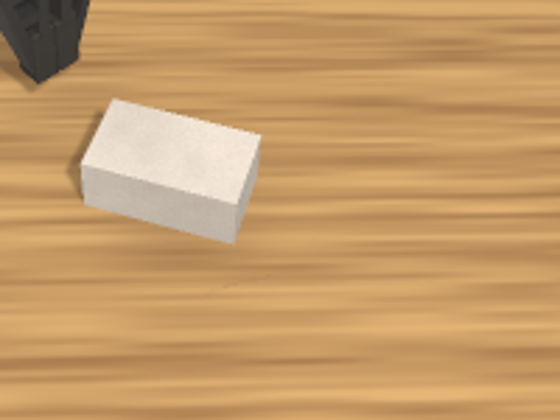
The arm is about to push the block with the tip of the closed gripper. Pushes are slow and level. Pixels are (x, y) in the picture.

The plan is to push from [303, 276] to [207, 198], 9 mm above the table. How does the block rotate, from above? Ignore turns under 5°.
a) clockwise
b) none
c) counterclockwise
b
